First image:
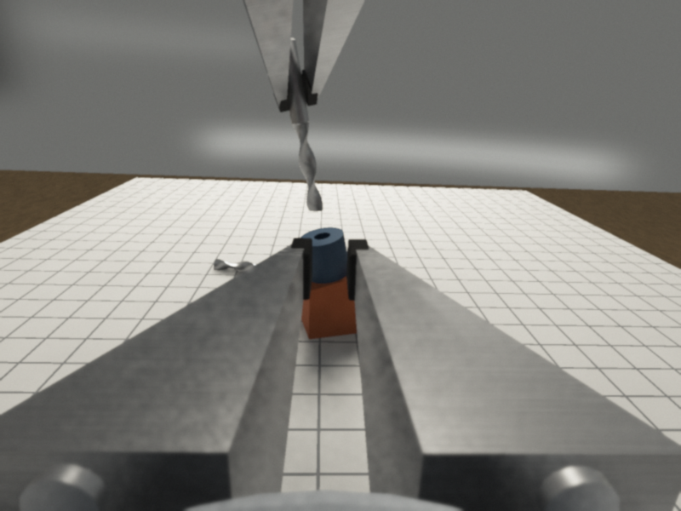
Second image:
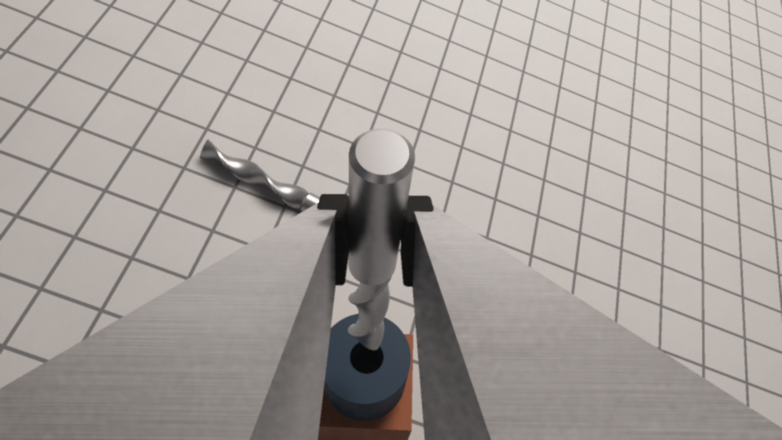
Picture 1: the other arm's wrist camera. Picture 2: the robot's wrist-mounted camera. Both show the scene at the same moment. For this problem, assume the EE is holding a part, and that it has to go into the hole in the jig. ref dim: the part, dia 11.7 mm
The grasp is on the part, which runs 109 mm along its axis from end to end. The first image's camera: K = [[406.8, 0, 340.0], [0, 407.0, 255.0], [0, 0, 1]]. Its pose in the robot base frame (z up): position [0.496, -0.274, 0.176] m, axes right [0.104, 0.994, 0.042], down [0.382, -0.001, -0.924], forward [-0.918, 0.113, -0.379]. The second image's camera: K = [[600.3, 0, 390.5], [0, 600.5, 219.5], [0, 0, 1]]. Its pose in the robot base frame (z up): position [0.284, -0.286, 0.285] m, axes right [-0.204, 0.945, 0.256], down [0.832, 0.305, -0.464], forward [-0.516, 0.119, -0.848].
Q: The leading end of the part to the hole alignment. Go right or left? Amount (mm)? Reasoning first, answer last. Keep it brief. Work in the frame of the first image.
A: Leading end at (315, 210), hole at (322, 236)
Gap along the axis ≈ 20.2 mm
Pushed straight in, it lands at (321, 235)
Its miss has a component of 1.1 px left
Scale that way ≈ 1.36 px/mm
Offset = 1.1 / 1.36 = 0.8 mm
=> 0.8 mm right
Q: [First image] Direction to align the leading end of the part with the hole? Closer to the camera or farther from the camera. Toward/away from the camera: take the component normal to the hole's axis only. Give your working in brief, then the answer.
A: The first image: leading end at (315, 210), hole at (322, 236)
The second image: leading end at (365, 336), hole at (366, 356)
Let g be the gap along the axis, d the offset away from the first image's camera, and s the offset to the right in the first image
s ≈ -0.8 mm
In the first image it looks 19.0 mm out along the axis: 0.93 g + 0.38 d = 19.0
In the second image it looks 6.5 mm out along the axis: 0.28 g + 0.94 d - 0.19 s = 6.5
Solving: g = 20.1 mm, d = 0.8 mm
=> closer
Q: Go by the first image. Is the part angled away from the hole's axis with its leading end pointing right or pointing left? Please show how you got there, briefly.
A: Leading end at (315, 210)
50 mm back along its center line: (303, 139)
If it were straight, that would be at (301, 139)
The difference has a component of 2.0 px right
At about 1.51 px/mm, that's 2.0 / 1.51 = 1.3 mm
Its rear end leans asin(1.3 / 50) = 1° that way, so its leading end points left
=> left
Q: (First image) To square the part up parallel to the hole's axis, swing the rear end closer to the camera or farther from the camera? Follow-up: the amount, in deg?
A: 1° farther
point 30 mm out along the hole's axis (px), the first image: (314, 197)
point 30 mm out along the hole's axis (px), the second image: (367, 329)
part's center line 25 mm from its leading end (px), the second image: (367, 312)
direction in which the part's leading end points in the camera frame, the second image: [-0.06, 0.47, 0.88]
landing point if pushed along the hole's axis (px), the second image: (365, 354)
